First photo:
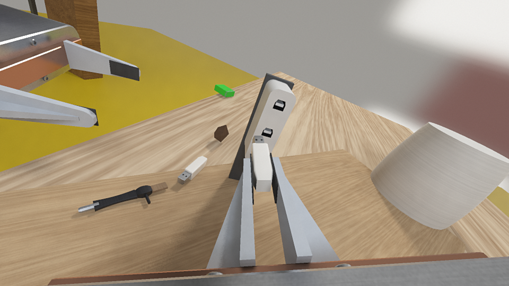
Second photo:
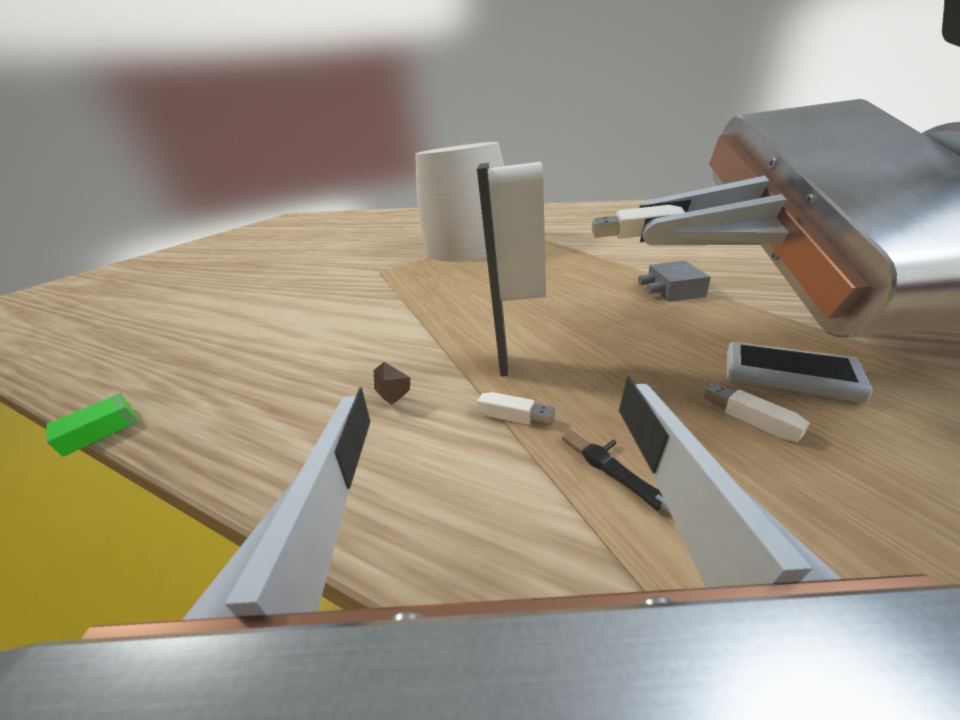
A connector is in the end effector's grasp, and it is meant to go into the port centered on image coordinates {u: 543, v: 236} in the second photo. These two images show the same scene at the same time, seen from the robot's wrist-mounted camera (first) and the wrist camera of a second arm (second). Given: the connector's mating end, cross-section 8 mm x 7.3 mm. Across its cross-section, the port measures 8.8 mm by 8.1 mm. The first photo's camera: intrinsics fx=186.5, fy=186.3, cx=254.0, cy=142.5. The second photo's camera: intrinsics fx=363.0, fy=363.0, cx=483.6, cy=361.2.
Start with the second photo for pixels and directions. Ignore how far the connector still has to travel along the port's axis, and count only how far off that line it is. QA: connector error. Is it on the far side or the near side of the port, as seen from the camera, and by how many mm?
Near side, 13.1 mm
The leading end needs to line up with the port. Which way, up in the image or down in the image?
down
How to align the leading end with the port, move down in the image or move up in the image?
down
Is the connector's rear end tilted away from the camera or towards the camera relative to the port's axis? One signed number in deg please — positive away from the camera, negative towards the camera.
0
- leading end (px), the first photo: [258, 139]
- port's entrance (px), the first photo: [267, 132]
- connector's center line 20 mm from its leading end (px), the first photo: [260, 157]
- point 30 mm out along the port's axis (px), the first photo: [272, 154]
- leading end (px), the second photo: [593, 227]
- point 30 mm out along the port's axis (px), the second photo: [597, 230]
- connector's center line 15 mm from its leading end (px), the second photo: [623, 224]
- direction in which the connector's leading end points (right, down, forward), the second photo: [-0.99, 0.07, 0.10]
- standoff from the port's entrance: 25.0 mm
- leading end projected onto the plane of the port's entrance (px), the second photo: [544, 232]
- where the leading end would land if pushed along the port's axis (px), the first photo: [256, 123]
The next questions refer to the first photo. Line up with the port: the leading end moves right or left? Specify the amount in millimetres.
8.1 mm right
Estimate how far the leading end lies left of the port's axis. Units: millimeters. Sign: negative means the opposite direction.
8.1
